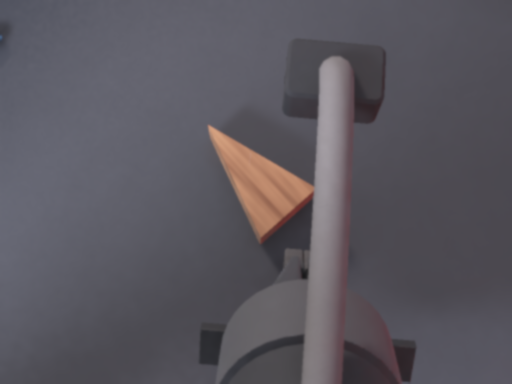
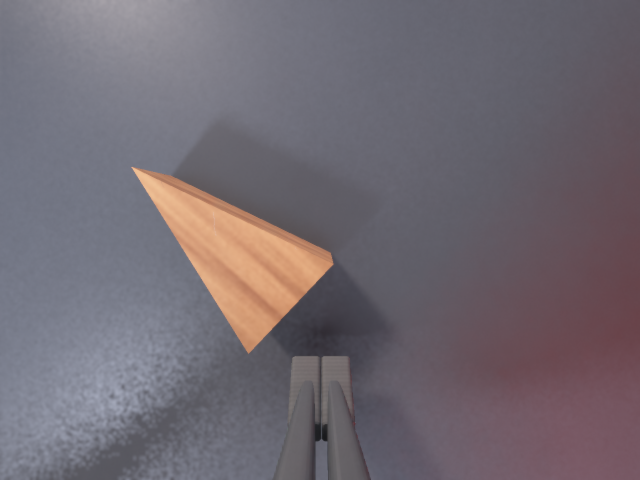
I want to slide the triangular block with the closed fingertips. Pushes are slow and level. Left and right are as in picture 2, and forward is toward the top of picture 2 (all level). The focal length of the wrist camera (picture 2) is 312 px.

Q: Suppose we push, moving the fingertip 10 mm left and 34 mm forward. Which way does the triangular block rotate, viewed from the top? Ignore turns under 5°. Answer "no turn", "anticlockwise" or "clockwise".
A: anticlockwise

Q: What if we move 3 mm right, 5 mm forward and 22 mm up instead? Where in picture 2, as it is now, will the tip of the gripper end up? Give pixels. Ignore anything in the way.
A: (331, 386)

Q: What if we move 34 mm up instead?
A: (321, 429)

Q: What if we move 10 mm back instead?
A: (321, 392)
